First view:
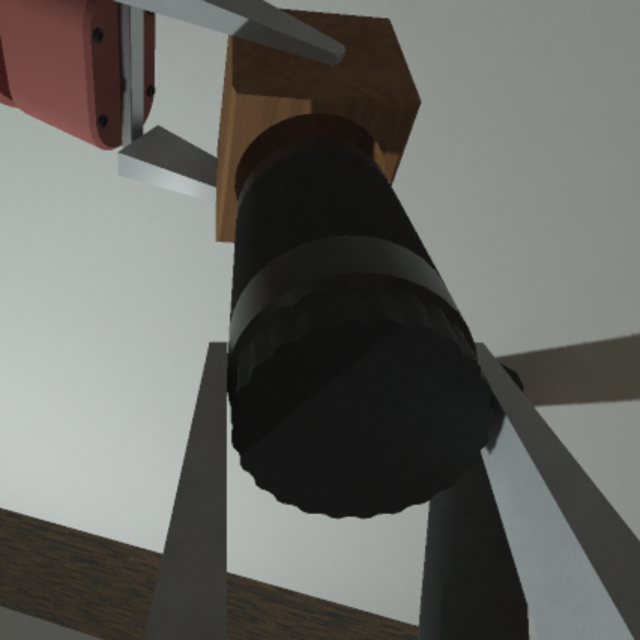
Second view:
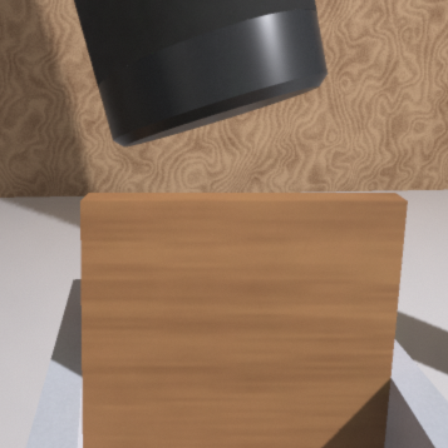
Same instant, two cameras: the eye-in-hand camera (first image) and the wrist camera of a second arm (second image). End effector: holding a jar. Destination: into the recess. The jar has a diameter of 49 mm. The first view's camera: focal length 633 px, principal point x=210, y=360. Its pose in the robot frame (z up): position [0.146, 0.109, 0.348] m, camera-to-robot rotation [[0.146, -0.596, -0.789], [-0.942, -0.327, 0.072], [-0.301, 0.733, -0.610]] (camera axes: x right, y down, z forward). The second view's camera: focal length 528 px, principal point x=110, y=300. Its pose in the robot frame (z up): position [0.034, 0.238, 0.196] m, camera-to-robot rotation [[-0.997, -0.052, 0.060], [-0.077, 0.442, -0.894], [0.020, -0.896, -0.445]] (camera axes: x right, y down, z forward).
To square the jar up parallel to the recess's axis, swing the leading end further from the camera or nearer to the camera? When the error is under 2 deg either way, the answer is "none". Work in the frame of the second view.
nearer
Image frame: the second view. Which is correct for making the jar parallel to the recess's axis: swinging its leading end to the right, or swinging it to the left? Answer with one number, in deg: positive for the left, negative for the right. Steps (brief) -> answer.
Leading end at x=216, y=118
20 mm back along its center line: x=196, y=28
If it were straight, that would be at x=220, y=26
The difference has a component of 23.8 px to the left
At about 4.55 px/mm, that's 23.8 / 4.55 = 5.2 mm
Its rear end leans asin(5.2 / 20) = 15° that way, so its leading end points to the right
So: +15
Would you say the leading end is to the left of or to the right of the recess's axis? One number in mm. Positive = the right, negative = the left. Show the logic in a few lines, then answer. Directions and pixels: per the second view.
Leading end at x=216, y=118, recess at x=215, y=195
Gap along the axis ≈ 17.6 mm
Pushed straight in, it lands at x=214, y=195
Its miss has a component of 1.2 px to the left
Scale that way ≈ 4.3 px/mm
Offset = 1.2 / 4.3 = 0.3 mm
So: -0.3
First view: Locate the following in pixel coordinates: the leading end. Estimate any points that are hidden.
x=313, y=214
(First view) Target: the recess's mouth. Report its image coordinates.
x=308, y=182
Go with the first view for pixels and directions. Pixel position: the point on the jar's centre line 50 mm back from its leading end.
x=328, y=286
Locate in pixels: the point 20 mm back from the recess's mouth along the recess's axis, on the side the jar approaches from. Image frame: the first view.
x=313, y=220
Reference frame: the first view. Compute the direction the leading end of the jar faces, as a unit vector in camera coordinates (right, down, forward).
[0.06, -0.56, 0.83]
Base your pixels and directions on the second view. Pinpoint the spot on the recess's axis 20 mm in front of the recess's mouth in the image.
x=218, y=107
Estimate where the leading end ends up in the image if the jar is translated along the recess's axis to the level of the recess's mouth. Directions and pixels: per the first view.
x=308, y=182
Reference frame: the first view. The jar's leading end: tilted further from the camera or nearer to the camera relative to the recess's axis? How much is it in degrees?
further, 17 deg
